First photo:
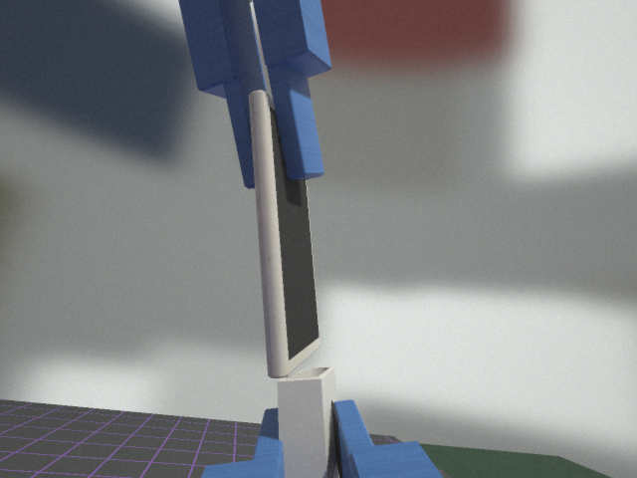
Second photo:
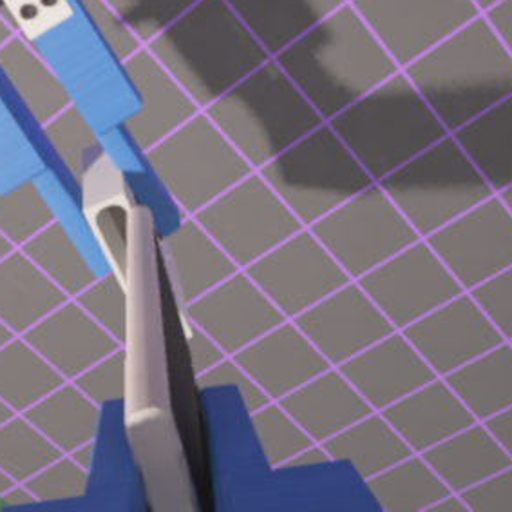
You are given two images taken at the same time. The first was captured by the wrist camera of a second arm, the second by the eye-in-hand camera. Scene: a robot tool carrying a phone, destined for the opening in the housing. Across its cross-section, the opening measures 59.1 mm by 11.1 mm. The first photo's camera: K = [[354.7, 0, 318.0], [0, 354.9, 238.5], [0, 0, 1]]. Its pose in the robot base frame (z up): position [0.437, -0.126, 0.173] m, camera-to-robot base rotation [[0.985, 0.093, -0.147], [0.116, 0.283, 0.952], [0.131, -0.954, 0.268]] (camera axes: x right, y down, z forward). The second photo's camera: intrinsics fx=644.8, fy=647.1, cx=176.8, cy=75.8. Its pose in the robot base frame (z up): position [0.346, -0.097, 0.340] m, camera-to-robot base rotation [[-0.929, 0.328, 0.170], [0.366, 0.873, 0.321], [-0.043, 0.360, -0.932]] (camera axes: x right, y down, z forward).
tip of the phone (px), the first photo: (298, 359)
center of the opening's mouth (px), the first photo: (311, 372)
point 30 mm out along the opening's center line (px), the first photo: (307, 298)
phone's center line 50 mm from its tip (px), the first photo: (289, 242)
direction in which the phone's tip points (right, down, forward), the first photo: [0.09, 0.99, -0.11]
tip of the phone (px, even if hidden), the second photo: (159, 283)
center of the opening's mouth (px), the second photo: (140, 276)
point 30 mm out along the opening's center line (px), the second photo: (149, 335)
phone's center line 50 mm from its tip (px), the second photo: (168, 368)
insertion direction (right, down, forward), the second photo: [-0.14, -0.29, 0.95]
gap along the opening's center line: 5.1 mm
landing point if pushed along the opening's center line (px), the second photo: (157, 274)
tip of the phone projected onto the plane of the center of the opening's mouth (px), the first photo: (299, 372)
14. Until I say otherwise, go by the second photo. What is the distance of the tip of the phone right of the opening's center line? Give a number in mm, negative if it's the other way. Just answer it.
5.8
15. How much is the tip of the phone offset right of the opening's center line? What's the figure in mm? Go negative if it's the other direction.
5.8
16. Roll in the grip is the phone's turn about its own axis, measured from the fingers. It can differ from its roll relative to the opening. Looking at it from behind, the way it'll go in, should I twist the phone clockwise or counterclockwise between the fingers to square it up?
clockwise
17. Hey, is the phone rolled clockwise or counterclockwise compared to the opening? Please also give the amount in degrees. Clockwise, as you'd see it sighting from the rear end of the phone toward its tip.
clockwise, 8°
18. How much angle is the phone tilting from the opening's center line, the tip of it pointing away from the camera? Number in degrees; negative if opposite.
10
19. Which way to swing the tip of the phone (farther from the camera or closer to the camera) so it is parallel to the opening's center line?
closer
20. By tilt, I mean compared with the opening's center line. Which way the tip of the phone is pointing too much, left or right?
It points too much to the right.
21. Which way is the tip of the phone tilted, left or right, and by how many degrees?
Right, 2 degrees
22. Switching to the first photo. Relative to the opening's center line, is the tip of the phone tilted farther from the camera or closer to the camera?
farther
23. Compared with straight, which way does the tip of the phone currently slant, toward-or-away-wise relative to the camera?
Away from the camera
